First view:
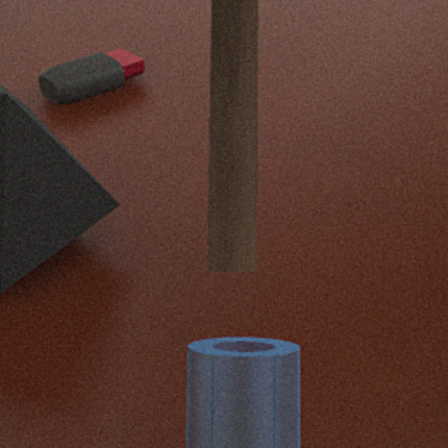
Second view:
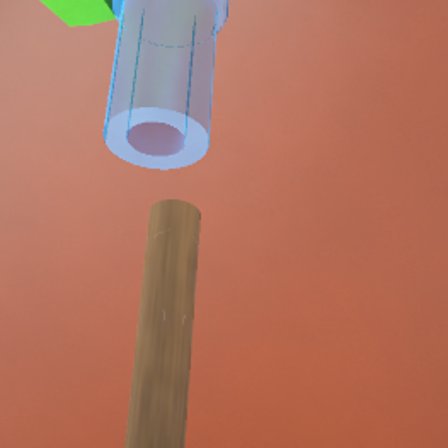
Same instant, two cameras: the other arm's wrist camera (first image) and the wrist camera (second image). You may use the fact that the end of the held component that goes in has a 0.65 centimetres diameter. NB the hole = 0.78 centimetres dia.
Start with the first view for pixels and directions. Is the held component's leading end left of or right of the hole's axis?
left

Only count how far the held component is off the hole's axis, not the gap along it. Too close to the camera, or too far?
Too far.

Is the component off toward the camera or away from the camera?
away from the camera
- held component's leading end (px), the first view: [232, 269]
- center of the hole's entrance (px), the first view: [243, 346]
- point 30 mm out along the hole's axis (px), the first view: [245, 104]
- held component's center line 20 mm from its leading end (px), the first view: [233, 115]
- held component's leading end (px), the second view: [175, 213]
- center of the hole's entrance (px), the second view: [155, 139]
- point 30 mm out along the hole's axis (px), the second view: [131, 363]
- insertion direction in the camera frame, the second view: [0.12, -0.72, 0.69]
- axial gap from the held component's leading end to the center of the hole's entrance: 8.8 mm
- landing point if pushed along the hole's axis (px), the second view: [180, 154]
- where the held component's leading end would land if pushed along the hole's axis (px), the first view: [231, 340]
